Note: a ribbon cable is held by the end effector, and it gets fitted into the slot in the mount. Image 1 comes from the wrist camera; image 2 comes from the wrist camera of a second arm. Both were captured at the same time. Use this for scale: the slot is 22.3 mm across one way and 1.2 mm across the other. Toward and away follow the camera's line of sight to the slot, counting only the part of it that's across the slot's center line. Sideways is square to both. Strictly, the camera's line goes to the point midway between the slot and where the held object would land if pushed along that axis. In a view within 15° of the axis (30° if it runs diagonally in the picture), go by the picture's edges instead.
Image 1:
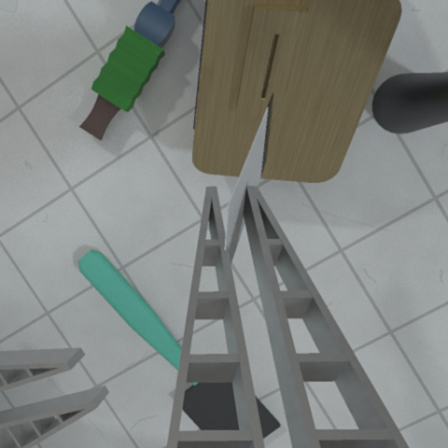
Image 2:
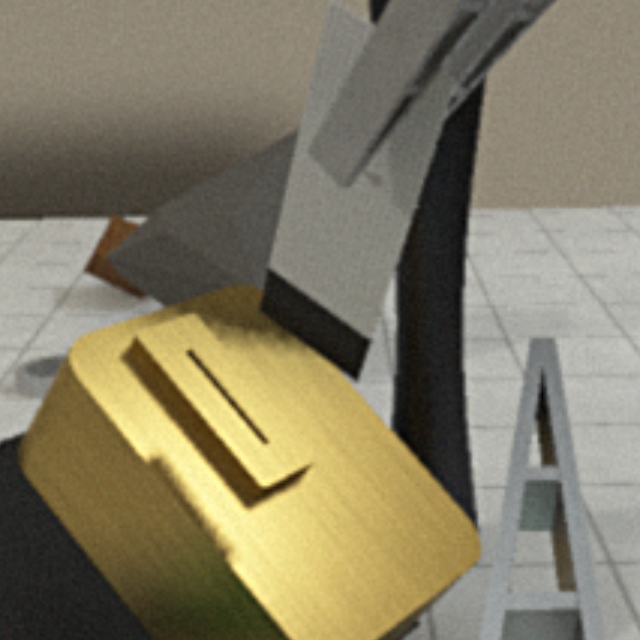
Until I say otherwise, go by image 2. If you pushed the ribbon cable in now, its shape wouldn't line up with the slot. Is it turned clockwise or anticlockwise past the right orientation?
It's turned anticlockwise past it.

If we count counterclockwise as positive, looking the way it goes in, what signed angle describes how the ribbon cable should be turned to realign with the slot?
-5.9°

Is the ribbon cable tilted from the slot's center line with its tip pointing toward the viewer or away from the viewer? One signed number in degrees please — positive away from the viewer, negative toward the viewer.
8.7

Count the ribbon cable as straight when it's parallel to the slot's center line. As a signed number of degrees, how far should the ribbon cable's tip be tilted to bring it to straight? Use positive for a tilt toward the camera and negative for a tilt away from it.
+8.7°

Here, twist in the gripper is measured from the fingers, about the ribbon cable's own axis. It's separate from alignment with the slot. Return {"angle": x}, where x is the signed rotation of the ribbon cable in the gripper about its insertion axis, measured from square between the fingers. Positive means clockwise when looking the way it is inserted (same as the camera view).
{"angle": -3.3}

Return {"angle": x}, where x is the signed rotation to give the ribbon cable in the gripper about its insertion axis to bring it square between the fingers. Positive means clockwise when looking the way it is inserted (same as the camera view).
{"angle": 3.3}

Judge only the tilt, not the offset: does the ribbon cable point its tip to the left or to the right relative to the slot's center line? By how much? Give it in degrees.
14.6° right

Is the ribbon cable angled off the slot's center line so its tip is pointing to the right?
Yes

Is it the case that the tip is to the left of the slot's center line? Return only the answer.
No

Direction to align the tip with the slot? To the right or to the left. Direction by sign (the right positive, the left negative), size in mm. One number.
-6.4

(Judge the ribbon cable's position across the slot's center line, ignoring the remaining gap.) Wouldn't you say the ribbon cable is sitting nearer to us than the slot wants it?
Yes

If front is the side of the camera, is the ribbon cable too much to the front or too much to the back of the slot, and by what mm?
Too much to the front, 2.2 mm.

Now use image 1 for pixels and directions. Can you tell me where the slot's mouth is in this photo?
[269, 68]

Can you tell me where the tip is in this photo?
[269, 128]

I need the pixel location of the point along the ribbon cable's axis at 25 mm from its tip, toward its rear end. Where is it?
[254, 170]

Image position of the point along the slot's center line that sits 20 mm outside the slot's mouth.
[272, 106]

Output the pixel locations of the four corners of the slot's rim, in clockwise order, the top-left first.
[275, 34], [279, 35], [264, 99], [261, 98]

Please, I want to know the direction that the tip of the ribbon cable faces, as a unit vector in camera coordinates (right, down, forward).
[0.37, -0.57, 0.74]

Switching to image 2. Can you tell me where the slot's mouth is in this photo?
[227, 396]

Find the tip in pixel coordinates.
[307, 345]

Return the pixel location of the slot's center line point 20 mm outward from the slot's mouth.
[277, 322]

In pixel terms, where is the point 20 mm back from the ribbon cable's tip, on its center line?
[332, 256]

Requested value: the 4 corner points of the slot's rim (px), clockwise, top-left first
[186, 352], [191, 350], [268, 441], [264, 443]

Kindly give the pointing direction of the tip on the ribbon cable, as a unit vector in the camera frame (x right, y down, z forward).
[-0.22, 0.64, 0.74]

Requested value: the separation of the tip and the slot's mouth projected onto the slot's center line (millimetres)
21.4

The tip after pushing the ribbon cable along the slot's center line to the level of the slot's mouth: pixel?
[251, 423]

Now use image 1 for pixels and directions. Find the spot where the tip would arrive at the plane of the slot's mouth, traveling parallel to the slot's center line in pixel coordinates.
[266, 87]

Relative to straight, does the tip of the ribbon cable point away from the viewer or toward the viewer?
away

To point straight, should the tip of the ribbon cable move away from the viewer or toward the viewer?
toward
